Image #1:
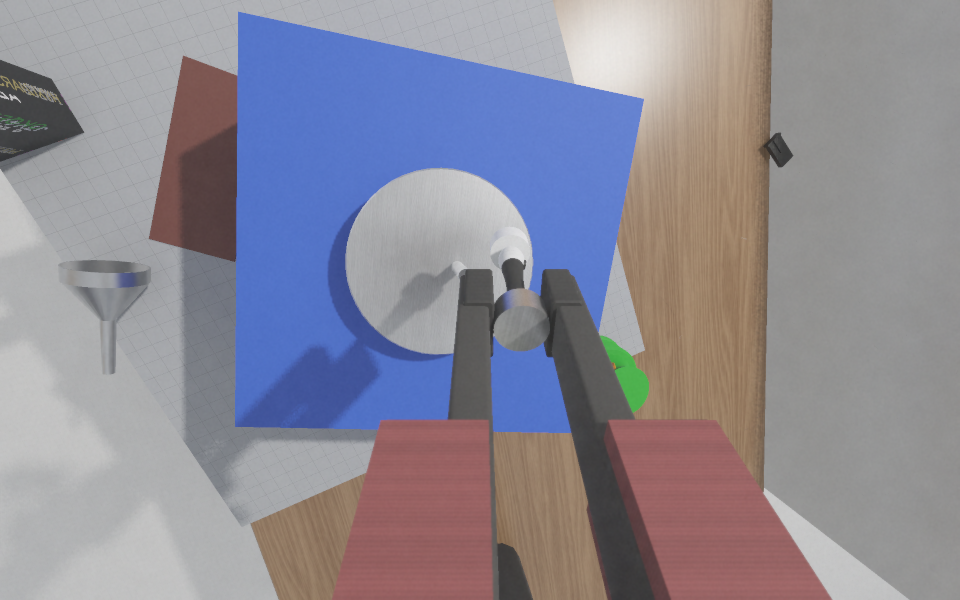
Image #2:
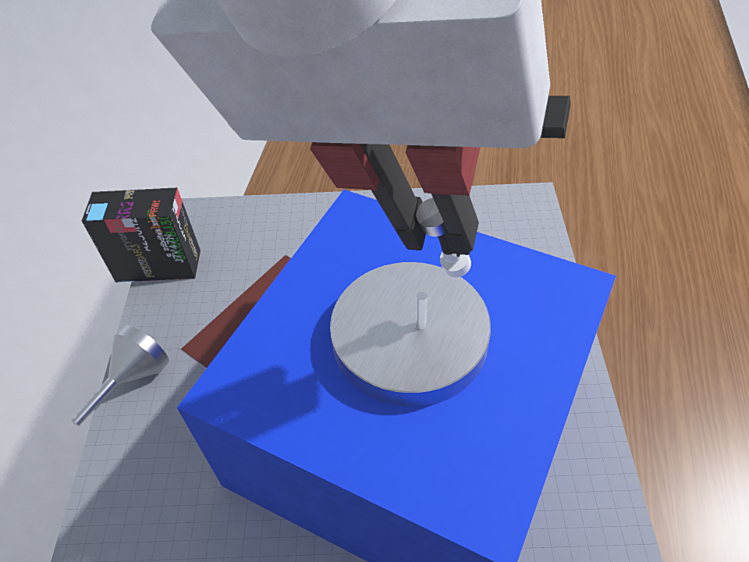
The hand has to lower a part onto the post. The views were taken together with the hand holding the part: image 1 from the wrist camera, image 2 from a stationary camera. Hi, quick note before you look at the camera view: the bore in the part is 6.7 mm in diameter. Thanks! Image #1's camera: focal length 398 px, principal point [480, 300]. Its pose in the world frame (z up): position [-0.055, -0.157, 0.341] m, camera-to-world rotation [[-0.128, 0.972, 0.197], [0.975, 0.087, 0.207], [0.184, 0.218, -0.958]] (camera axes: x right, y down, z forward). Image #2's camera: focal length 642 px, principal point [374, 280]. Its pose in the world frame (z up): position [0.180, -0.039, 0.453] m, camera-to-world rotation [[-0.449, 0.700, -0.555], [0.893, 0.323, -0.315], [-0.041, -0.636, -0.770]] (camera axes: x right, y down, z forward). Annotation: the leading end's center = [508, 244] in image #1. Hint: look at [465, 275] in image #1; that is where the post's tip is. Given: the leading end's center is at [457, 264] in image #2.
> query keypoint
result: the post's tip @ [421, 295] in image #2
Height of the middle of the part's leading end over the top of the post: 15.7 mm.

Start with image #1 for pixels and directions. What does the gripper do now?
Swing the part's rear end 10.1 degrees to the right and 18.7 degrees toward the top of the picture, pivoting on its leading end. Move the part 16 mm to the left and 15 mm toward the bottom of the picture. Then slide it straight on.
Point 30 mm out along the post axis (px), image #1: [477, 288]
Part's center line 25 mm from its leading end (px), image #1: [513, 272]
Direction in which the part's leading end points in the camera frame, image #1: [0.00, -0.52, 0.85]
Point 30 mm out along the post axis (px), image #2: [422, 261]
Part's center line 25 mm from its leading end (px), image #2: [447, 244]
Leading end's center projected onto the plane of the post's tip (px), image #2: [455, 282]
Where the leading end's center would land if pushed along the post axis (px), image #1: [500, 241]
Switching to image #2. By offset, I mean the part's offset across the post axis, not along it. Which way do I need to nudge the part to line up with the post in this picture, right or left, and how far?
Left, 19 mm
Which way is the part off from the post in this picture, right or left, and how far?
Right, 19 mm
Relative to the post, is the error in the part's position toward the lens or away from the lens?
Away from the lens
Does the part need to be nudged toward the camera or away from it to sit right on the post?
Toward it
